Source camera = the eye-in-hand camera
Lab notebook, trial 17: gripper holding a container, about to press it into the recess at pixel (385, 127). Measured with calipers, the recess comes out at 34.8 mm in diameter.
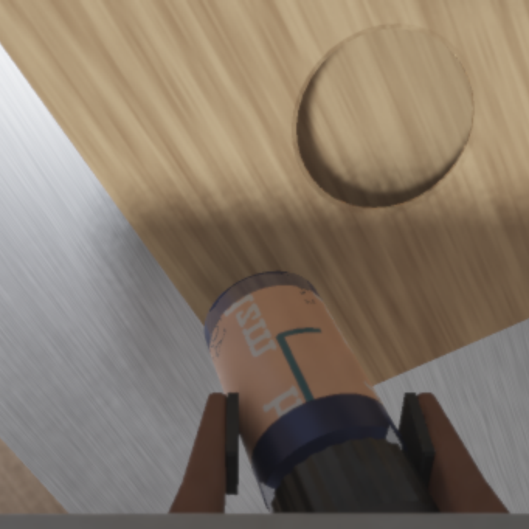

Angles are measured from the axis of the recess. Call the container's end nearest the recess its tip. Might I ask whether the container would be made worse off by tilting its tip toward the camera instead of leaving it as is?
Yes
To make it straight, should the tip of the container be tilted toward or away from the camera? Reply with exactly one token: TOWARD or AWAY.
AWAY
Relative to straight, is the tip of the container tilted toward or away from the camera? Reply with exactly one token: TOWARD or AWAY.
TOWARD
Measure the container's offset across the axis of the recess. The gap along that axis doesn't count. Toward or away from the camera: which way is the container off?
Away from the camera
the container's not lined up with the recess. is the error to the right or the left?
to the left
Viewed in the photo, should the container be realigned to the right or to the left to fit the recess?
Right
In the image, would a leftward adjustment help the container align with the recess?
No
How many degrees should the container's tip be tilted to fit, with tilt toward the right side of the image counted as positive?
13°
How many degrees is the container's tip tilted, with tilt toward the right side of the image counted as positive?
-13°
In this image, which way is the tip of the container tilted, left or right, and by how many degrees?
Left, 13 degrees
